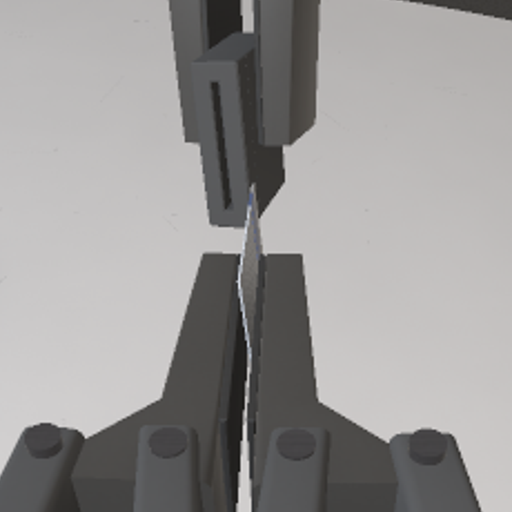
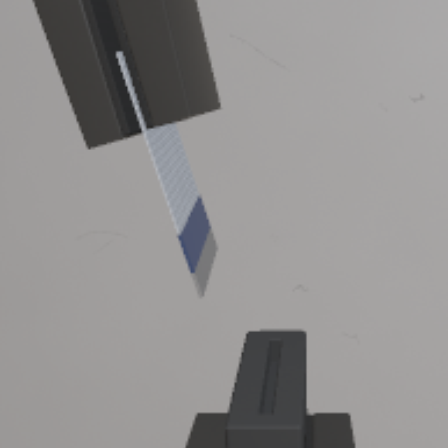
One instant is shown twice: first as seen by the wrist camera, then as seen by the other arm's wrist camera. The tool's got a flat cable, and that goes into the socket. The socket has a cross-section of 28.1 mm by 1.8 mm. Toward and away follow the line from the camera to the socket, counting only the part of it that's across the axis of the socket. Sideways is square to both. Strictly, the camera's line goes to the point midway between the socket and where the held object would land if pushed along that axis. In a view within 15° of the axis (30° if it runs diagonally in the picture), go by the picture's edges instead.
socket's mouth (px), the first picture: (221, 148)
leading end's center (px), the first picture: (260, 247)
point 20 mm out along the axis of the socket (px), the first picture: (183, 190)
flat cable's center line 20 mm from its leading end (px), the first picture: (255, 299)
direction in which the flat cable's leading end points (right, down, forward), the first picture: [-0.04, -0.50, 0.87]
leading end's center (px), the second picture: (209, 270)
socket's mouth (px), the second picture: (270, 371)
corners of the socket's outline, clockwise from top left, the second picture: (269, 338), (280, 338), (271, 412), (258, 412)
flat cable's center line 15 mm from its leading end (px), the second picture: (179, 183)
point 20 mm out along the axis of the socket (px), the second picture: (267, 238)
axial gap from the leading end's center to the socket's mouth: 11.0 mm
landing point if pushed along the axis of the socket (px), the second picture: (212, 334)
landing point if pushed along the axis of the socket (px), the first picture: (277, 222)

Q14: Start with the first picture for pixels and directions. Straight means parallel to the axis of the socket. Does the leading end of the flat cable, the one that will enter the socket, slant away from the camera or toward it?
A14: away

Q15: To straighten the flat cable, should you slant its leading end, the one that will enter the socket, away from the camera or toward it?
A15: toward

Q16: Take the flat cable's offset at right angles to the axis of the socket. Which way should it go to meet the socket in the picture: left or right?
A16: Left

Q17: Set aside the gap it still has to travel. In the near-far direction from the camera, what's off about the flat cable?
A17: It's too far from the camera.

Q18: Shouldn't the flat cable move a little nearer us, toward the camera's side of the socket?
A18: Yes

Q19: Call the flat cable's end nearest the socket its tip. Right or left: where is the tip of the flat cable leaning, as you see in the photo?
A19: left

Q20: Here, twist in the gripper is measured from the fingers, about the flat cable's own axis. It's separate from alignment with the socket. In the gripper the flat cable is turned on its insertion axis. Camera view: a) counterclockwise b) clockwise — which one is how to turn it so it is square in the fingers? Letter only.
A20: b
